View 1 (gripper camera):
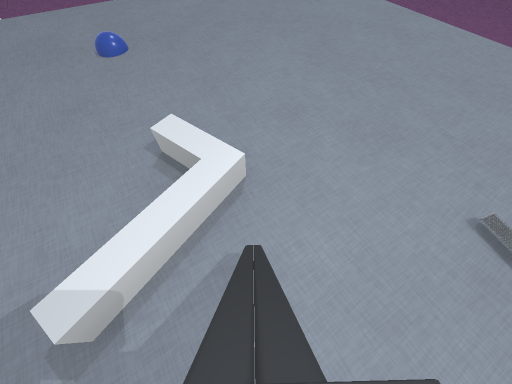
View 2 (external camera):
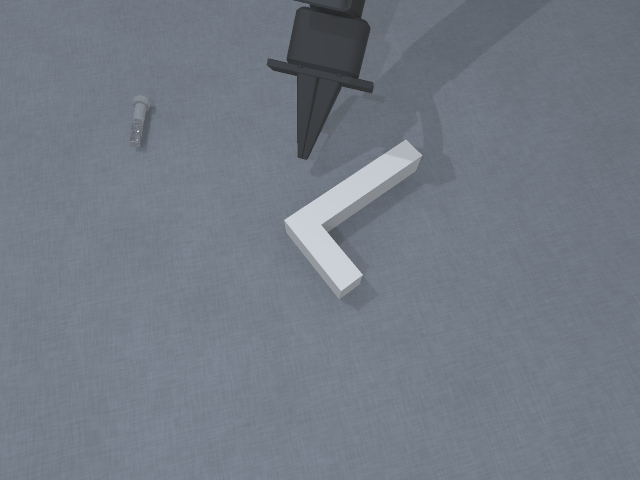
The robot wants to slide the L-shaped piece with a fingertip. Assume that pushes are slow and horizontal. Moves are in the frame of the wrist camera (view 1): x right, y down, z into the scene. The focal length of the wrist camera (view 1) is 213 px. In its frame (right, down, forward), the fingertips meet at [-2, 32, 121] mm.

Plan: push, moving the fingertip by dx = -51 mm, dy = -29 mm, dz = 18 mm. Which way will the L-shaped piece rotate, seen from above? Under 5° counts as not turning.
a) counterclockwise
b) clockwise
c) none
c

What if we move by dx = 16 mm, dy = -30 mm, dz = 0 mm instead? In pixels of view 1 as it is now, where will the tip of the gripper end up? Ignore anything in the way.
[281, 195]

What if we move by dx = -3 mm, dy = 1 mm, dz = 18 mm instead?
[248, 241]
